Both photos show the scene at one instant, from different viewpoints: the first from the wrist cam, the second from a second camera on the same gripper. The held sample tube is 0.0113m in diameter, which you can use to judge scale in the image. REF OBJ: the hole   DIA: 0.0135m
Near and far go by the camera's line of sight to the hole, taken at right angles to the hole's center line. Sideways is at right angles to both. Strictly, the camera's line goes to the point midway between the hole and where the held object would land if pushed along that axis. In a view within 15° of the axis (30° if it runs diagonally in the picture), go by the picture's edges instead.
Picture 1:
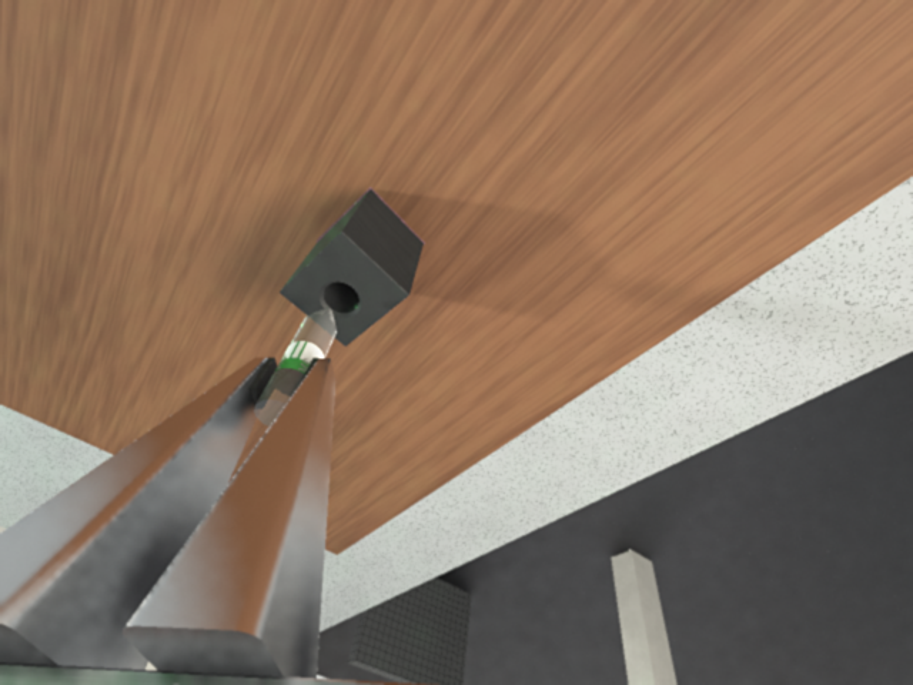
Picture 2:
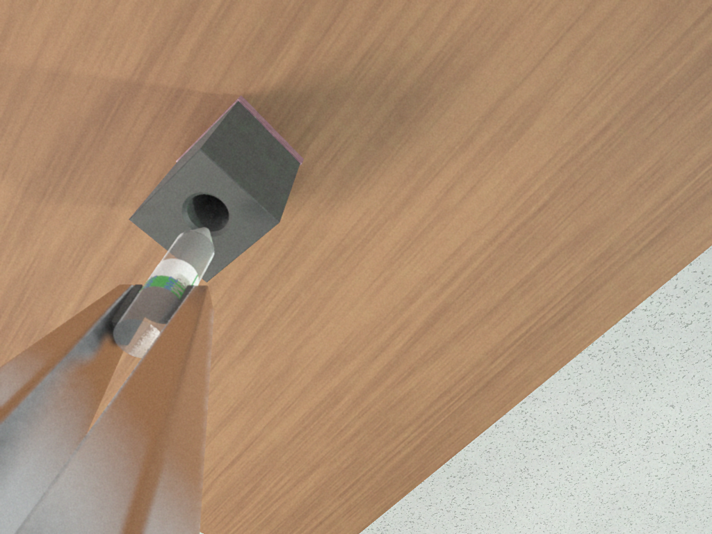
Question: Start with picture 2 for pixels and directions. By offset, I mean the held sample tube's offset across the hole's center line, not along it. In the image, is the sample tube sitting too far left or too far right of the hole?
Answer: Right
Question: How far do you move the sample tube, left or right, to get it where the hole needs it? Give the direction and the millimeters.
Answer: 2 mm left
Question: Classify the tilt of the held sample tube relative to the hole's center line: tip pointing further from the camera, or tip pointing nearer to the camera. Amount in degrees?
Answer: Further, 1°
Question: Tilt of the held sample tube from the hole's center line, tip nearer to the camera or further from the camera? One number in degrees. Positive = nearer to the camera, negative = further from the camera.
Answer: -1
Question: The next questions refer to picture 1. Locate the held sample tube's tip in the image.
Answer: (328, 311)
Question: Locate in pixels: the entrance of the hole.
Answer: (340, 299)
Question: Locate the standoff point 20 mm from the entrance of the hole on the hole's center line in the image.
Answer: (325, 329)
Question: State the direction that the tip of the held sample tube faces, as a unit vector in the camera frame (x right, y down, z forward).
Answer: [0.05, -0.60, 0.80]
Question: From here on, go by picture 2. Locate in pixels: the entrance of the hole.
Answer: (207, 215)
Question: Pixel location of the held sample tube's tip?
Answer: (205, 231)
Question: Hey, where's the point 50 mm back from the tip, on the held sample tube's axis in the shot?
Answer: (139, 337)
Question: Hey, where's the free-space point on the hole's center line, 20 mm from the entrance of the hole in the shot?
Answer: (187, 248)
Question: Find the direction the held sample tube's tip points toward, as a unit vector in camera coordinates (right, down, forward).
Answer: [0.05, -0.53, 0.85]
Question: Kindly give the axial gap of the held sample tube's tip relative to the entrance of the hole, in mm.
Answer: 9 mm
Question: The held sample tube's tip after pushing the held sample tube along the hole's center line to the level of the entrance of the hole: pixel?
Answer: (213, 216)
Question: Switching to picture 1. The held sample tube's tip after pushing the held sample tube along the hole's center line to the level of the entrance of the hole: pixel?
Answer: (335, 298)
